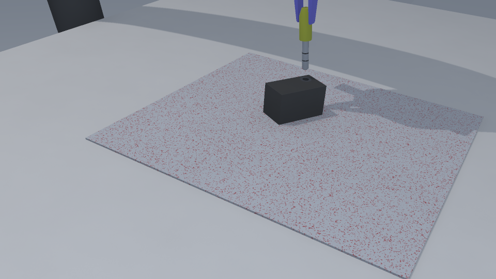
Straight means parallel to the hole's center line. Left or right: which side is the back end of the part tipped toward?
Left

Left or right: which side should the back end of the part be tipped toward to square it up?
Right

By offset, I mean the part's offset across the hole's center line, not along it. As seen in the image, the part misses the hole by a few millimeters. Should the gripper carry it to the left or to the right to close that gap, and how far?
To the right, 2 mm

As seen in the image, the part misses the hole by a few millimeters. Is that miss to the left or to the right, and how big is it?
To the left, 2 mm
